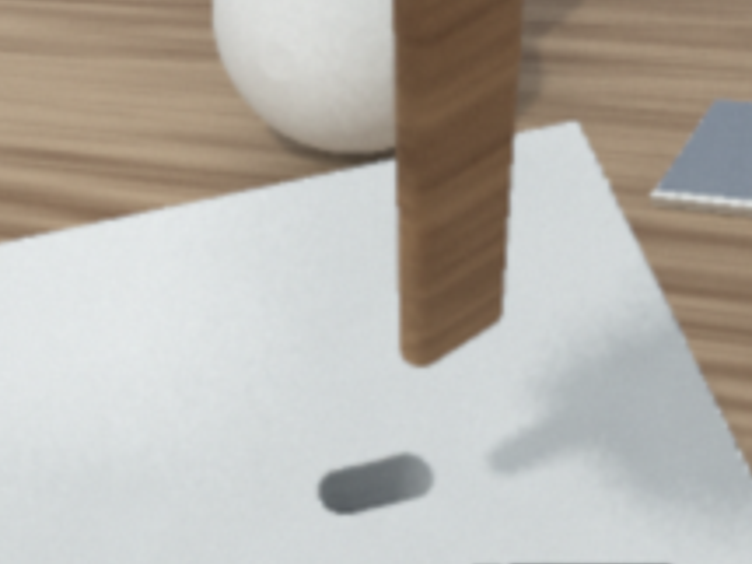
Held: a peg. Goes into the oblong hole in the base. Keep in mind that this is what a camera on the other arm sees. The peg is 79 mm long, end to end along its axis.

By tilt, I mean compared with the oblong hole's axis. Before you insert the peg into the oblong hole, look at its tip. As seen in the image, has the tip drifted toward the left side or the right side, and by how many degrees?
The right side, 5 degrees

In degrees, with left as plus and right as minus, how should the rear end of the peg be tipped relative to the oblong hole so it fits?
-5°

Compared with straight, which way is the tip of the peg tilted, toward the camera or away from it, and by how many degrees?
Away from the camera, 2°

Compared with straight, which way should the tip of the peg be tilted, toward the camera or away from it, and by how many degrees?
Toward the camera, 2°

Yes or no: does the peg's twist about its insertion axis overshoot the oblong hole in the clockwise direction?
No

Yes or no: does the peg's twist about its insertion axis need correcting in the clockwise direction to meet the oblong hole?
Yes

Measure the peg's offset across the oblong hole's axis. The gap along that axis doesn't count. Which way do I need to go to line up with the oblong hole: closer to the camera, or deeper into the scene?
Closer to the camera.

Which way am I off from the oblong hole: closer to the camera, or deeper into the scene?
Deeper into the scene.

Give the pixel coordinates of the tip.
(451, 330)

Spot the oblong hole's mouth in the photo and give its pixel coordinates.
(376, 483)

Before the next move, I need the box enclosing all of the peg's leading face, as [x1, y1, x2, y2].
[399, 293, 503, 367]

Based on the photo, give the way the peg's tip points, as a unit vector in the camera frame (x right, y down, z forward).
[0.07, 0.51, 0.86]

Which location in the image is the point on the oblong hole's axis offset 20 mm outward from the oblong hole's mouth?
(390, 374)

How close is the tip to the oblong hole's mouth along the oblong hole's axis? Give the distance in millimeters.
27 mm

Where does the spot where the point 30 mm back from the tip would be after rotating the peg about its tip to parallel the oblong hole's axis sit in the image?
(492, 102)

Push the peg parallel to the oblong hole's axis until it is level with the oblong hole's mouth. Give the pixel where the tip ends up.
(423, 483)
